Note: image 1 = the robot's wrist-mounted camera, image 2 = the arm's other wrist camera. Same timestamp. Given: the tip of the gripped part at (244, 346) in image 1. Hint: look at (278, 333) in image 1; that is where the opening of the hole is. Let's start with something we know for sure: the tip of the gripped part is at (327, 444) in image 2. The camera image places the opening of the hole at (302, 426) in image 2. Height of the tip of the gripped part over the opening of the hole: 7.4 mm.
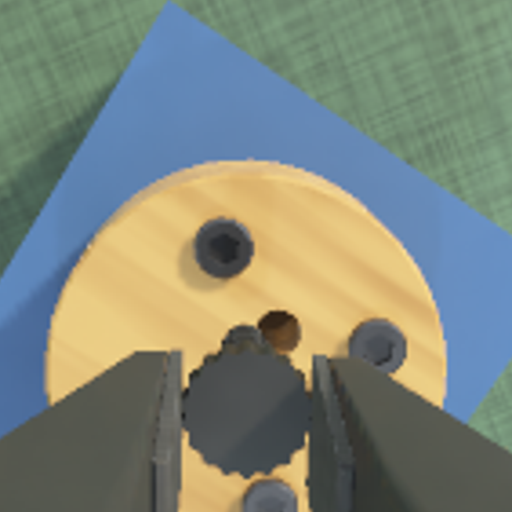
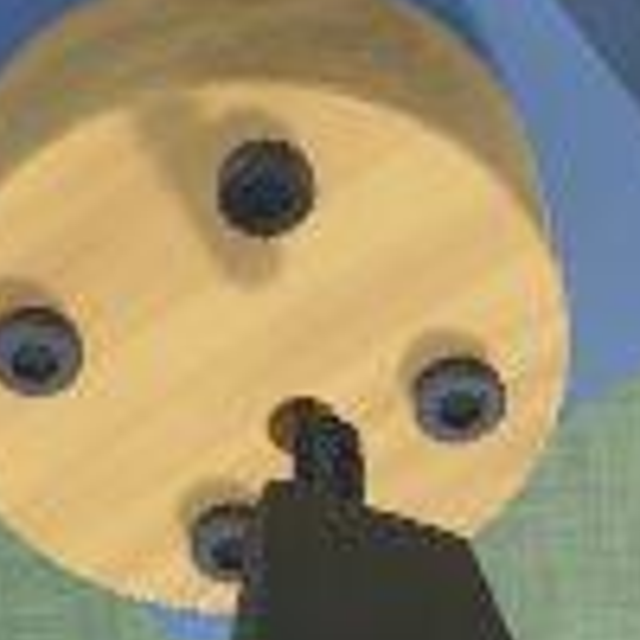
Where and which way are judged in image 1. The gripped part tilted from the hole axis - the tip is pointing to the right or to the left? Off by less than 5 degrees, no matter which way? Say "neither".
neither
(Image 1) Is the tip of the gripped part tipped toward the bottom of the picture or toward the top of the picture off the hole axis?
up
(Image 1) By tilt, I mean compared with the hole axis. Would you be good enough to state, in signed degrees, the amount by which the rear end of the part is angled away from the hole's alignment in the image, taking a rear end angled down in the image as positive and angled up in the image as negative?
+1.7°
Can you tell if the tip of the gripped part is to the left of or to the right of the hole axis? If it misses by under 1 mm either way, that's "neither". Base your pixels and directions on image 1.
left
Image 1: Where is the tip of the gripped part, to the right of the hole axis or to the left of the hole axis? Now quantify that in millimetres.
4 mm left
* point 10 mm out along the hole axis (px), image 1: (282, 352)
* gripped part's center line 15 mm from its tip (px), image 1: (245, 383)
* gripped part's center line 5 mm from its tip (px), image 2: (329, 486)
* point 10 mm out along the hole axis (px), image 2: (307, 510)
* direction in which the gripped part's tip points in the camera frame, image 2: [0.00, -0.61, 0.79]
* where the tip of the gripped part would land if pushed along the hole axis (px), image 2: (322, 383)
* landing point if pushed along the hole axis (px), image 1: (242, 332)
